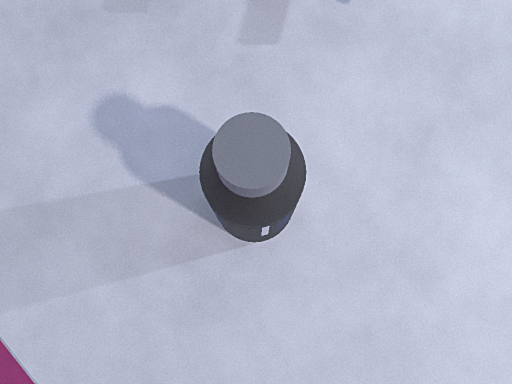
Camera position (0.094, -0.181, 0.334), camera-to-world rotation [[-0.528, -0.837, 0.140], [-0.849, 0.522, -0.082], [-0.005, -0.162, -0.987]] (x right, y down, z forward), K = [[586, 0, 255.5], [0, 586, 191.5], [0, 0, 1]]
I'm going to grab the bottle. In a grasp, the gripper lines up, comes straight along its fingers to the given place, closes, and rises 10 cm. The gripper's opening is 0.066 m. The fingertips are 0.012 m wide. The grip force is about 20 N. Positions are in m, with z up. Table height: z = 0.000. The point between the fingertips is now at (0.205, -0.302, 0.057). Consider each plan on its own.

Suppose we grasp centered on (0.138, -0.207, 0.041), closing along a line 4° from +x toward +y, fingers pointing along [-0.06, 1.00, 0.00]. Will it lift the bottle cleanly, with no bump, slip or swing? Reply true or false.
true

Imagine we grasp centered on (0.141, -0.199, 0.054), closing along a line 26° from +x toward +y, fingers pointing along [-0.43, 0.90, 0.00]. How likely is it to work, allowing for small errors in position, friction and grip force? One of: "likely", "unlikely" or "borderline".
likely

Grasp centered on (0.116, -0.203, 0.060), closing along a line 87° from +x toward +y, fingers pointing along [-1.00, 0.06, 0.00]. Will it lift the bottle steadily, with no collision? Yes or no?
Yes

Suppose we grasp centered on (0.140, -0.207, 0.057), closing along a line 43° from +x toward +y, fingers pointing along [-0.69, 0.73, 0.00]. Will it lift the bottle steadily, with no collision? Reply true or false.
true
